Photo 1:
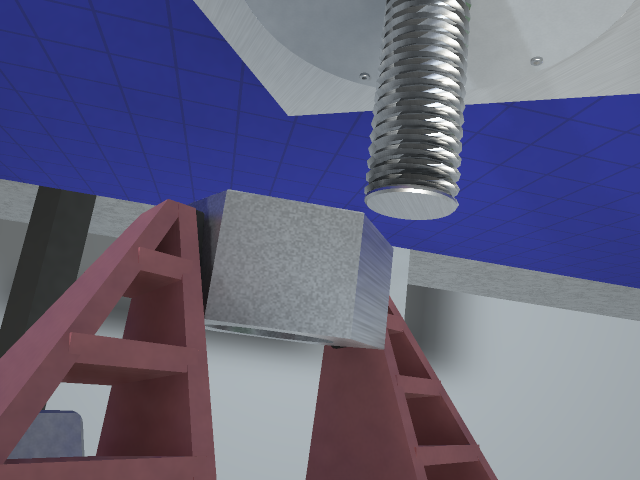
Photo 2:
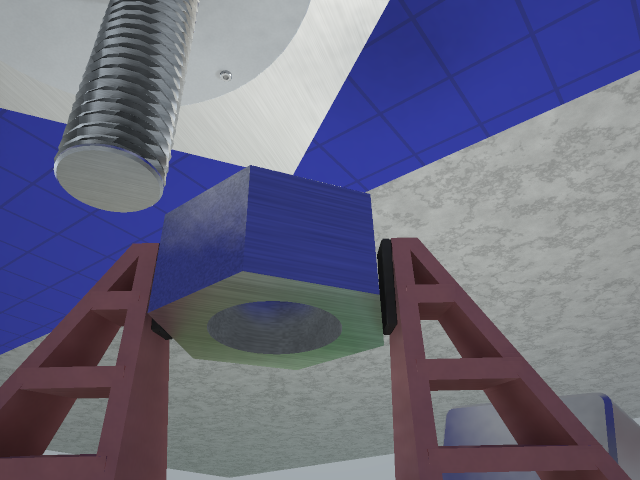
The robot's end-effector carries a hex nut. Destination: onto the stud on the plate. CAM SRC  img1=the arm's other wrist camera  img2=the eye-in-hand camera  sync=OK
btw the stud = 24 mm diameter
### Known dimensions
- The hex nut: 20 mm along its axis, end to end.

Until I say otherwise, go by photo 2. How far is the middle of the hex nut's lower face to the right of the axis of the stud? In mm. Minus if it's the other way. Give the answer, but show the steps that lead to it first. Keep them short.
Leading end at x=278, y=235, stud at x=109, y=183
Gap along the axis ≈ 16.4 mm
Pushed straight on, it lands at x=279, y=173
Its miss has a component of 167.0 px to the right
Scale that way ≈ 4.68 px/mm
Offset = 167.0 / 4.68 = 35.7 mm
So: 35.7

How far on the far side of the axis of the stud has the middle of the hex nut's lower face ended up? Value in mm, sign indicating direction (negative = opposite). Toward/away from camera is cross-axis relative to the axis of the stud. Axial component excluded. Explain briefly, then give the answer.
Photo 2: leading end at x=278, y=235, stud at x=109, y=183
Photo 1: leading end at x=284, y=229, stud at x=409, y=206
Let g be the gap along the axis, d the offset away from photo 2's camera, and s the offset to the right in photo 2
s ≈ 35.7 mm
In photo 2 it looks 1.6 mm out along the axis: 0.81 g + 0.58 d - 0.11 s = 1.6
In photo 1 it looks -23.6 mm across the axis (right is positive): 0.95 d - 0.3 s = -23.6
Solving: g = 16.5 mm, d = -13.6 mm
So: -13.6

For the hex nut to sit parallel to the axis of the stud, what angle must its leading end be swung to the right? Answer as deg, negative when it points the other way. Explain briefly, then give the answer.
Leading end at x=278, y=235
20 mm back along its center line: x=275, y=328
If it were straight, that would be at x=275, y=328
The difference has a component of 0.0 px to the left
At about 5.45 px/mm, that's 0.0 / 5.45 = 0.0 mm
Its tail end leans asin(0.0 / 20) = 0° that way
So: 0
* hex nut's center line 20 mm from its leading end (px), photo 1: x=269, y=332
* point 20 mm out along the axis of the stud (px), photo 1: x=403, y=285
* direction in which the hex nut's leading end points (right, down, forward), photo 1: [0.12, -0.96, 0.24]
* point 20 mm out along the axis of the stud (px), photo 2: x=89, y=261
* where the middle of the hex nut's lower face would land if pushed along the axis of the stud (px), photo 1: x=296, y=151
